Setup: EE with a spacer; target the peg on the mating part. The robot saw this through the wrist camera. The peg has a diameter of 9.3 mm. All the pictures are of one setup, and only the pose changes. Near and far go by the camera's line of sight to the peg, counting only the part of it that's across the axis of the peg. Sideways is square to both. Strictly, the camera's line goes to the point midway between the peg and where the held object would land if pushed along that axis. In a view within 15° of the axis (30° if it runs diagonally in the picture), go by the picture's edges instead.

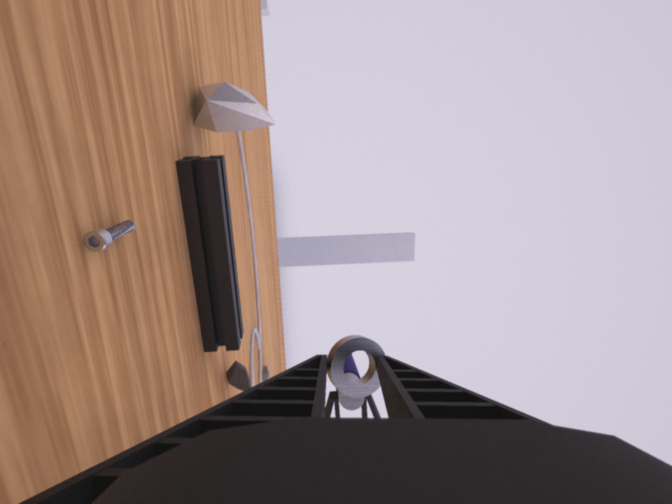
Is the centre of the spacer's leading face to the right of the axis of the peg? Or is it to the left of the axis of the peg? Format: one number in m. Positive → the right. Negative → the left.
0.0039

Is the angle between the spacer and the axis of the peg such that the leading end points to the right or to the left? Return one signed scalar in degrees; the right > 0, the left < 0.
-14
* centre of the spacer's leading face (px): [353, 363]
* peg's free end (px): [351, 397]
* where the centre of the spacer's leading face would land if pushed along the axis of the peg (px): [352, 360]
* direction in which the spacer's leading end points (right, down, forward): [-0.29, 0.03, 0.96]

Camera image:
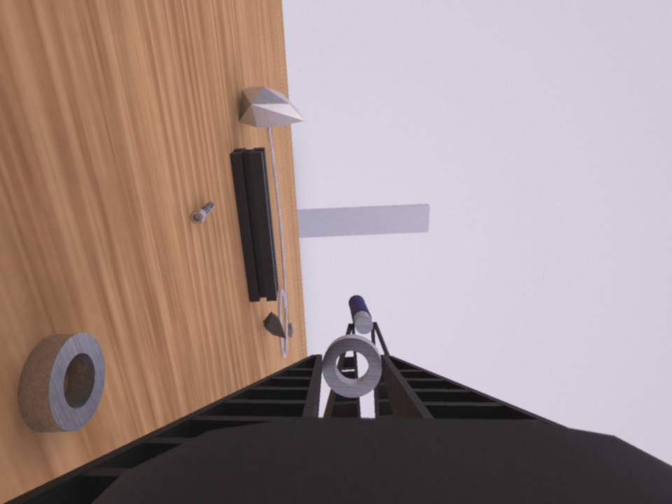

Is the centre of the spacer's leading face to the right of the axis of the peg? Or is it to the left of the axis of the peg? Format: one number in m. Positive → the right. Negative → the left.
-0.0089

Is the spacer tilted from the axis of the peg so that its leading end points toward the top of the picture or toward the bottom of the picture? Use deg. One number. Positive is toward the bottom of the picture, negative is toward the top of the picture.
1

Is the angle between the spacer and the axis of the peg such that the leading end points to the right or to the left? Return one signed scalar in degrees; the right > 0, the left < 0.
5
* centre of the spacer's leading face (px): [352, 362]
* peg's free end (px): [364, 325]
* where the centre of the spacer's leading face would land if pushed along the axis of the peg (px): [346, 321]
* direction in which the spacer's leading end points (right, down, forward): [0.09, -0.03, 1.00]

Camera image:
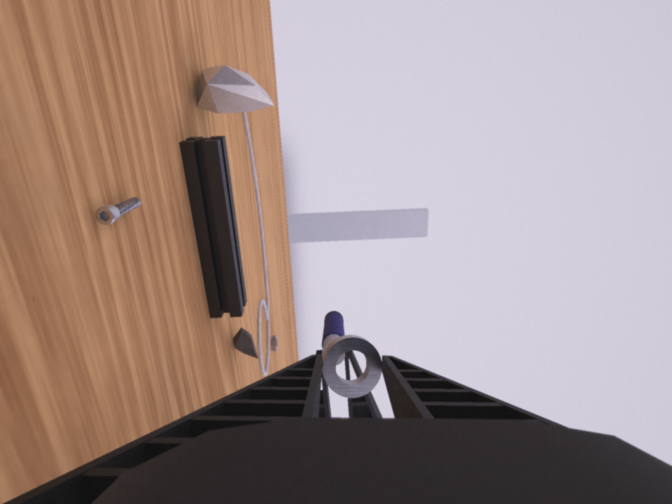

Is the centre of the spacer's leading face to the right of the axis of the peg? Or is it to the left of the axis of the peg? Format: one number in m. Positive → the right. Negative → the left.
0.0057

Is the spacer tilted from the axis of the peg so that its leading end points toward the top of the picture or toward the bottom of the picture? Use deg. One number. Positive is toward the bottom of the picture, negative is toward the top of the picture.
4

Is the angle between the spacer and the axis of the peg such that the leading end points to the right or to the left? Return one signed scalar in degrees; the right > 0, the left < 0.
-6
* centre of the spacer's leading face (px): [350, 363]
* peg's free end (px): [333, 354]
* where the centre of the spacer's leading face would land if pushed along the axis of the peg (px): [347, 346]
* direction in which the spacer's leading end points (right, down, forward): [-0.11, 0.04, 0.99]

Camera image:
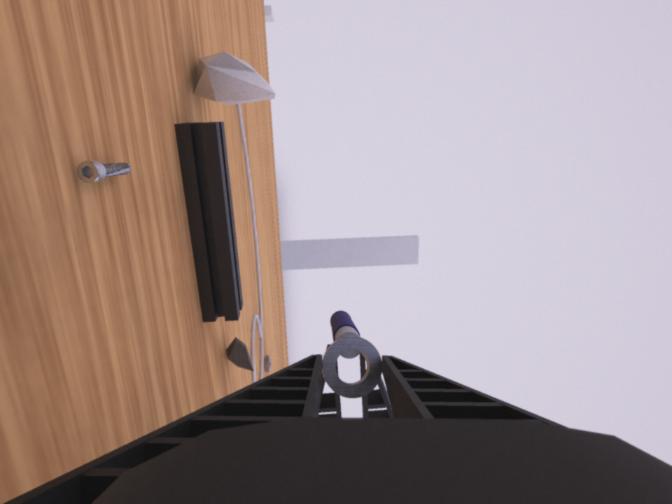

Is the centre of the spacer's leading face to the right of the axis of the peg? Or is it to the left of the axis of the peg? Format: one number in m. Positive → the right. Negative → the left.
0.0002

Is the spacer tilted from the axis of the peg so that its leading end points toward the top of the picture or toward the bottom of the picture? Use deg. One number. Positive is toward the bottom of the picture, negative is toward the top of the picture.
10

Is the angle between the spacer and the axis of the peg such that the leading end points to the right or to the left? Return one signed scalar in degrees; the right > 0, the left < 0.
-3
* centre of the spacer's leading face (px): [350, 365]
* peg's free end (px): [349, 345]
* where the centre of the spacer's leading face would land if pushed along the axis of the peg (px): [350, 364]
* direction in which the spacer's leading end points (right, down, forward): [-0.09, 0.22, 0.97]

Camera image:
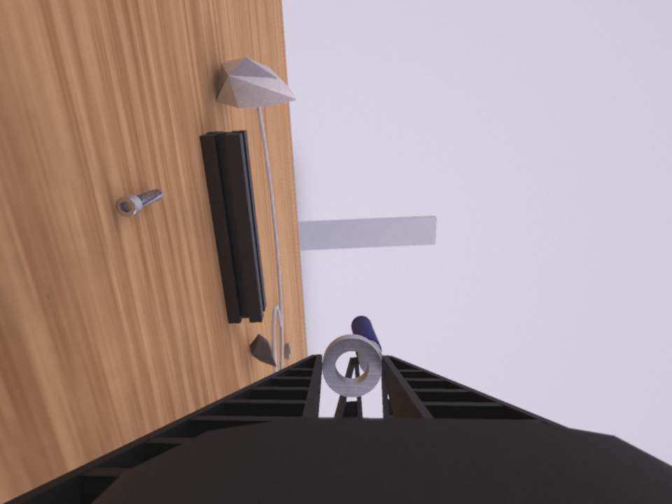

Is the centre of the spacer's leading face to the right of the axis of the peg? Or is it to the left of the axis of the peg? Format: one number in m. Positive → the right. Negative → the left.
-0.0076

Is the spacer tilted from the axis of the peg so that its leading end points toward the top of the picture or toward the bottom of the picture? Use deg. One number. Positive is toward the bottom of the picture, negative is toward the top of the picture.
-3

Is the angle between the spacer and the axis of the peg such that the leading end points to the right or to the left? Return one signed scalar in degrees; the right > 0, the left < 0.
0
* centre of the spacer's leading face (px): [351, 362]
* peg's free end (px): [371, 361]
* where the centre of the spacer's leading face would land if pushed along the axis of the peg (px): [350, 356]
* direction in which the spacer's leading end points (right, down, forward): [0.01, -0.05, 1.00]

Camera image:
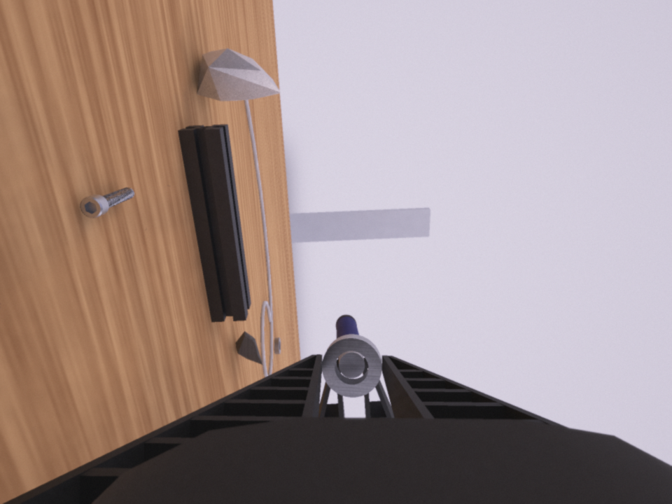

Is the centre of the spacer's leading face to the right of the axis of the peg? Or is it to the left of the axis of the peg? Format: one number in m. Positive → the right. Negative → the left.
0.0004

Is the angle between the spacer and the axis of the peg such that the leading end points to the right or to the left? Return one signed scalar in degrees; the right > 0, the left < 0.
6
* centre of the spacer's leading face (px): [352, 362]
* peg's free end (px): [351, 365]
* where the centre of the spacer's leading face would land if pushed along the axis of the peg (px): [352, 358]
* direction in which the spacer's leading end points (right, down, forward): [0.10, -0.03, 0.99]

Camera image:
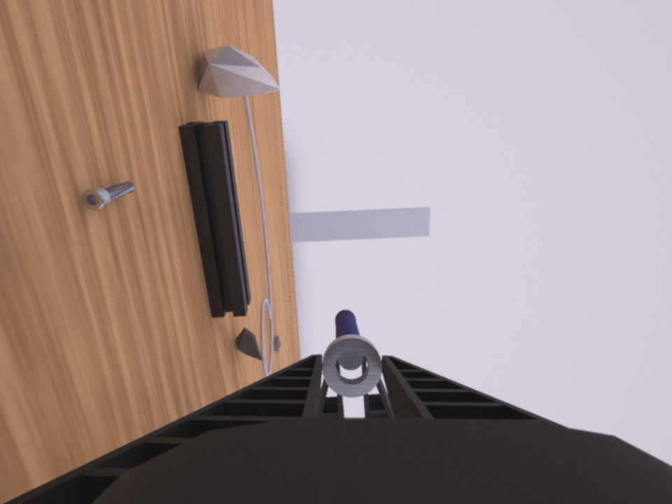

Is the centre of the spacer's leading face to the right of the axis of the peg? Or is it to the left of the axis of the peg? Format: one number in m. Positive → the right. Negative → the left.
0.0000

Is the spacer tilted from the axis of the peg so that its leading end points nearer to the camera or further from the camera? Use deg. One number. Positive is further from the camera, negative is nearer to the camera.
0

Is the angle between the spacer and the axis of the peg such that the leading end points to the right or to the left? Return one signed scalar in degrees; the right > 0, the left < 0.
0
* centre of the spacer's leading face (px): [351, 362]
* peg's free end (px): [350, 357]
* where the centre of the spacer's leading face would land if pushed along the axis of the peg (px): [350, 357]
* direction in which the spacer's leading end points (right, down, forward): [0.00, -0.03, 1.00]

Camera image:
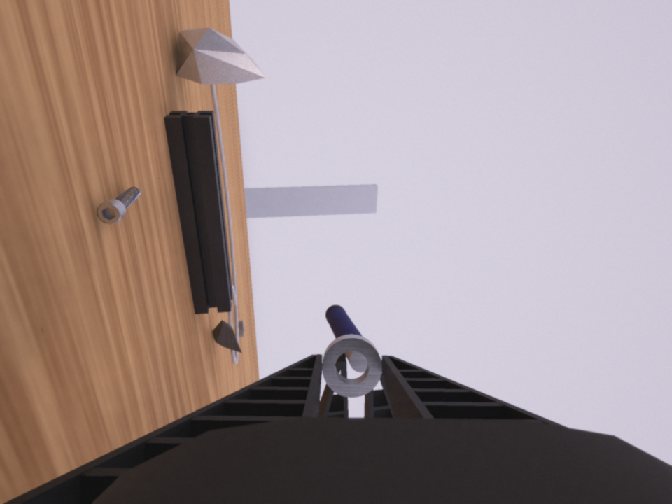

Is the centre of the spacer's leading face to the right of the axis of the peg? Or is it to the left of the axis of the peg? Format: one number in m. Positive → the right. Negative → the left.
-0.0037

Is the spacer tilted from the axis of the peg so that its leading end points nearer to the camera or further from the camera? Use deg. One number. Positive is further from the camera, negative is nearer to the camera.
7

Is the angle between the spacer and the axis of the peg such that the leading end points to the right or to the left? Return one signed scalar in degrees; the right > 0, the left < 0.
5
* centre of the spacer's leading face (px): [351, 362]
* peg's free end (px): [361, 360]
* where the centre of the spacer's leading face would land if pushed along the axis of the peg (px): [346, 353]
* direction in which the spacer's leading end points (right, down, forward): [0.00, -0.03, 1.00]
